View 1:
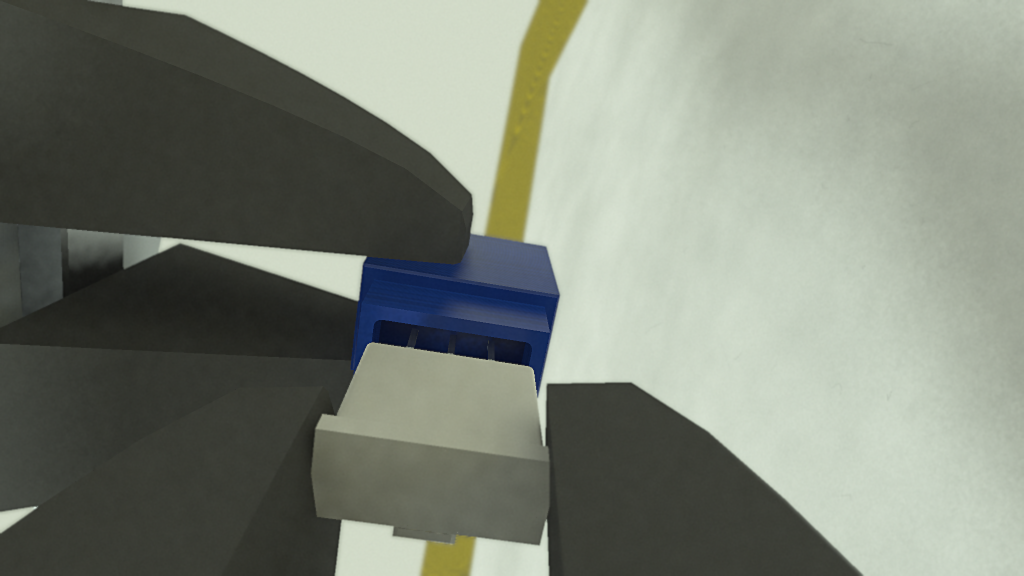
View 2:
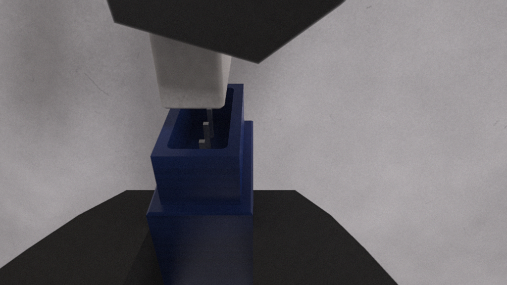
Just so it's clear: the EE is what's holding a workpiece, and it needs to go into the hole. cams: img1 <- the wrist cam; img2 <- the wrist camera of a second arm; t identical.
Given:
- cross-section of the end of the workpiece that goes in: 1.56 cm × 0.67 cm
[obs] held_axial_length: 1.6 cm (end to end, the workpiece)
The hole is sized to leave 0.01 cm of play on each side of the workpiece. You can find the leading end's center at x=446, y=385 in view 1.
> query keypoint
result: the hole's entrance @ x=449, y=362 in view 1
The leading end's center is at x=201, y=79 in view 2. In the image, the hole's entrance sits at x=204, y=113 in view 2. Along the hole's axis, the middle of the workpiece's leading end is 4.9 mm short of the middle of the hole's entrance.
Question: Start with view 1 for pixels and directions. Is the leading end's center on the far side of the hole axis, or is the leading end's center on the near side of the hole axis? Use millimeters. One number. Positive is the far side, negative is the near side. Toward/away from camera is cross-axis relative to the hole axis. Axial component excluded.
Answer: 0.0

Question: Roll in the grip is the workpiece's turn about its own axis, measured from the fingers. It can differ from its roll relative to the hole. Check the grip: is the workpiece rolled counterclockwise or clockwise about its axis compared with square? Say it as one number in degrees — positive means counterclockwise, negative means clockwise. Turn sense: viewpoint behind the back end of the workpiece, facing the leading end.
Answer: -11
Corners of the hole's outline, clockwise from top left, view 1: x=374, y=318, x=533, y=343, x=520, y=404, x=366, y=381
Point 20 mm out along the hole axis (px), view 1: x=432, y=481
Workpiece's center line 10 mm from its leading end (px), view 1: x=438, y=443
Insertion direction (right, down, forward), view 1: [-0.03, -0.33, 0.95]
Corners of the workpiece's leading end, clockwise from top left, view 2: x=185, y=56, x=231, y=56, x=224, y=110, x=160, y=110
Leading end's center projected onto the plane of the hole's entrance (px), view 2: x=204, y=113
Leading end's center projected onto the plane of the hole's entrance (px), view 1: x=449, y=362
